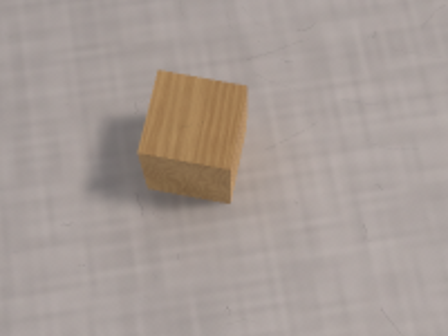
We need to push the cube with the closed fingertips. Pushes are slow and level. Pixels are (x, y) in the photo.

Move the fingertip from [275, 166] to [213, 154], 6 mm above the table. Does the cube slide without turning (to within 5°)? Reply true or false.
true
